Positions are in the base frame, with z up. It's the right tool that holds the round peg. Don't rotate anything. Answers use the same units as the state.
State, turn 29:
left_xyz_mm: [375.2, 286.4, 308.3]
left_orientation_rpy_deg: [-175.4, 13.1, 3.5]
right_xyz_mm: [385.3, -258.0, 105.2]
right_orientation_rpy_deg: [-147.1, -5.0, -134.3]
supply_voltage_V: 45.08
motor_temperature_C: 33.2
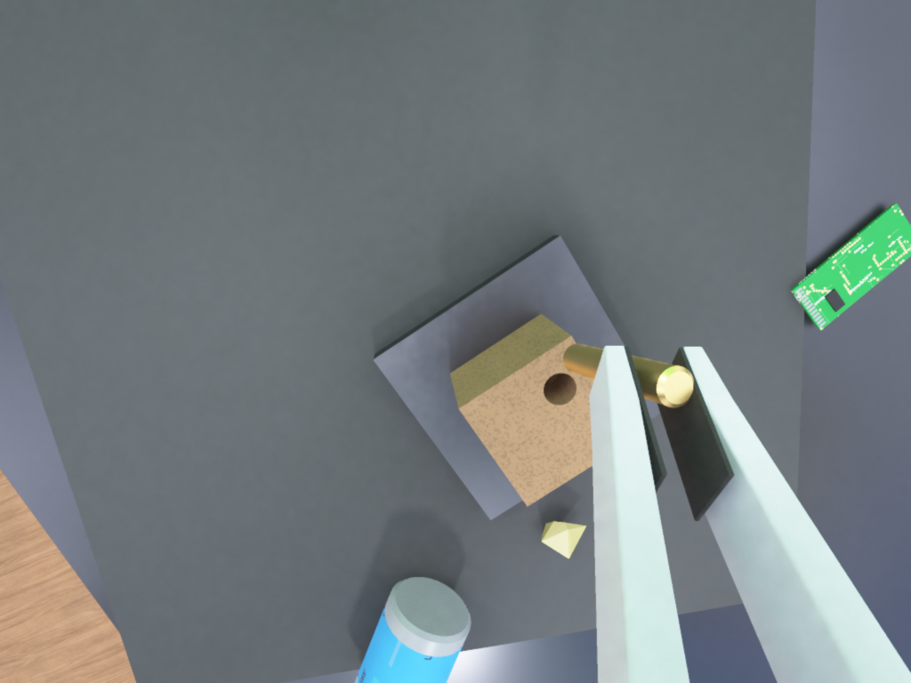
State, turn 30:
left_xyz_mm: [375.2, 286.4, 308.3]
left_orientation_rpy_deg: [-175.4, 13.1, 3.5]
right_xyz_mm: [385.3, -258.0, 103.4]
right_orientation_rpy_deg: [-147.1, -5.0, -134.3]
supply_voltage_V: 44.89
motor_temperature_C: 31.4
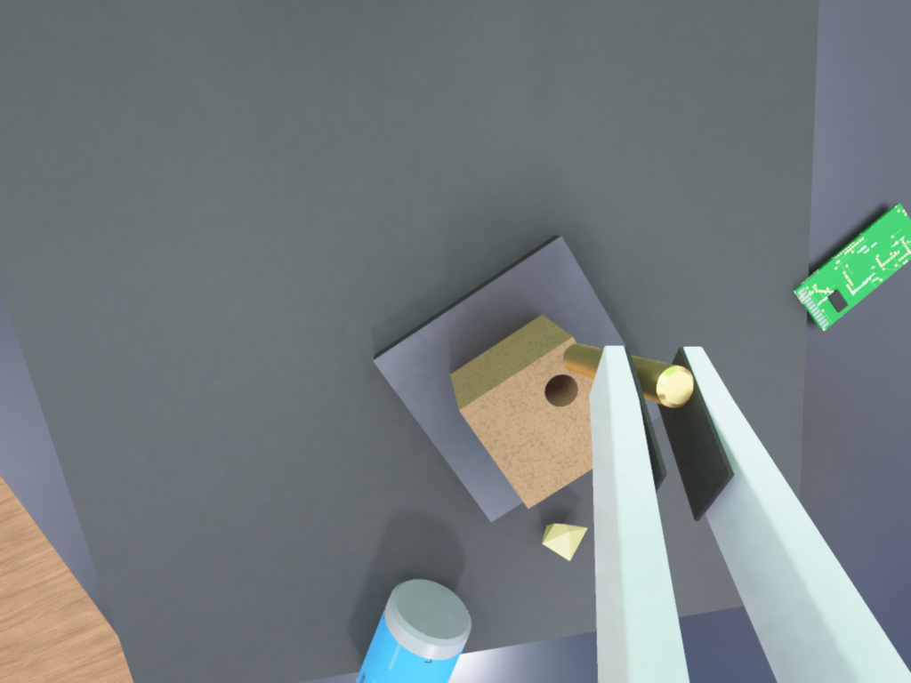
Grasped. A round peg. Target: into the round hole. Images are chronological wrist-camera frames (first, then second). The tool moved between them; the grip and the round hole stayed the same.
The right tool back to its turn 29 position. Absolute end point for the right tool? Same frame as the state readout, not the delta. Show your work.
Now at [385.3, -258.0, 103.4]
Move by [0.0, 0.0, 1.8]
x: 385.3 + 0.0 = 385.3
y: -258.0 + 0.0 = -258.0
z: 103.4 + 1.8 = 105.2
Answer: [385.3, -258.0, 105.2]

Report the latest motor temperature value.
31.4 C

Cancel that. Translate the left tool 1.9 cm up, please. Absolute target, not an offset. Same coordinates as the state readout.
[375.2, 286.4, 327.3]
